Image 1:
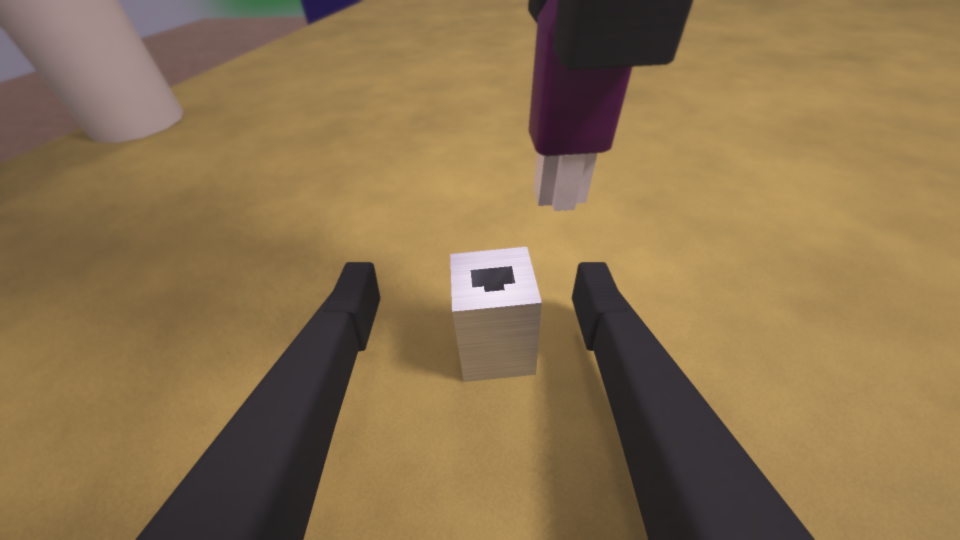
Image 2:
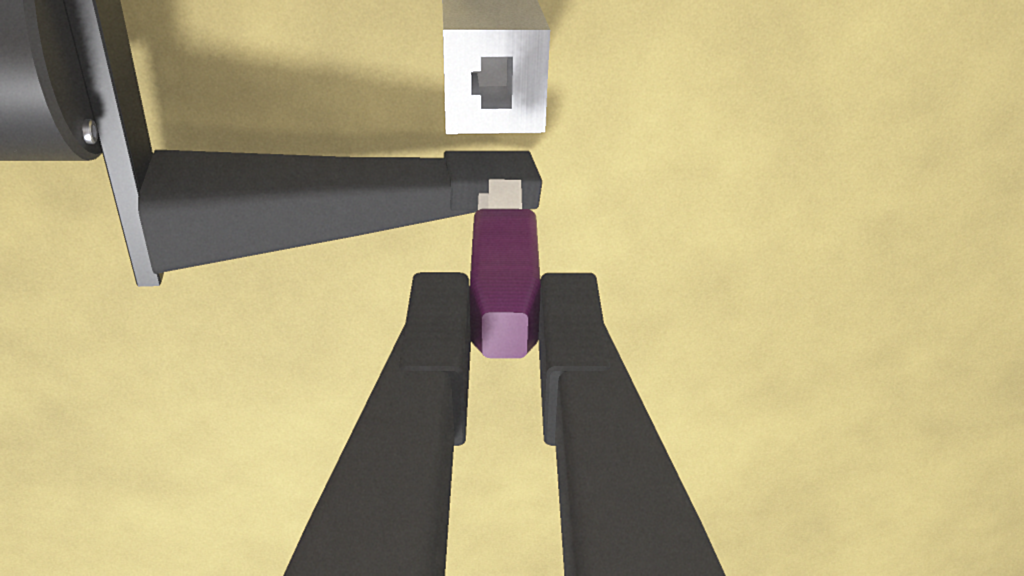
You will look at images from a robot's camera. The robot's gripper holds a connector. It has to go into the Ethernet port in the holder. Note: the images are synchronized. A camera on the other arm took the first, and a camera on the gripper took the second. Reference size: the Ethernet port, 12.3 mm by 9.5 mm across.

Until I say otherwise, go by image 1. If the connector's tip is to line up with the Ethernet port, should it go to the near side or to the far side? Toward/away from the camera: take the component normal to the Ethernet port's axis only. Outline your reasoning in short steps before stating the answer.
Image 1: tip at (558, 196), Ethernet port at (492, 276)
Image 2: tip at (504, 203), Ethernet port at (496, 83)
Let g be the gap along the axis, d the offset away from image 1's camera, and s the offset to the right in image 1
s ≈ 16.9 mm
In image 1 it looks 18.7 mm out along the axis: 0.71 g + 0.7 d - 0.07 s = 18.7
In image 2 it looks -3.2 mm across the axis (right is positive): 0.93 d - 0.37 s = -3.2
Solving: g = 24.8 mm, d = 3.3 mm
Answer: Near side
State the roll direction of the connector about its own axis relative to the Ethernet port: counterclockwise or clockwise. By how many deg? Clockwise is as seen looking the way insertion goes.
1° counterclockwise
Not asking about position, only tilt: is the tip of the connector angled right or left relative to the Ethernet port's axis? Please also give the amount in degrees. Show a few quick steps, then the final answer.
Tip at (558, 196)
20 mm back along its center line: (572, 118)
If it were straight, that would be at (566, 115)
The difference has a component of 4.8 px right
At about 4.89 px/mm, that's 4.8 / 4.89 = 1.0 mm
Its back end leans asin(1.0 / 20) = 3° that way, so its tip points left
Answer: 3° left
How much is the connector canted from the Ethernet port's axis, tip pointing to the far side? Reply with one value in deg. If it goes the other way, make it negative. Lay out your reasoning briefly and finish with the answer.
If it were straight, the connector would be seen about 57° from end-on
It's seen about 54° from end-on
Its back end leans 57 - 54 = 3° to the near side, so its tip points to the far side
Answer: 3
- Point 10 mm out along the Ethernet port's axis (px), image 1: (491, 250)
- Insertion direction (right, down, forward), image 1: [0.06, 0.72, 0.69]
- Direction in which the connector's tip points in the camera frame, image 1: [0.01, 0.67, 0.74]
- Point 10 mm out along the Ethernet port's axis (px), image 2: (499, 99)
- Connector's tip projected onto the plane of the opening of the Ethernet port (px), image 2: (496, 153)
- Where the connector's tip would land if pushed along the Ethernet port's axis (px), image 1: (551, 270)
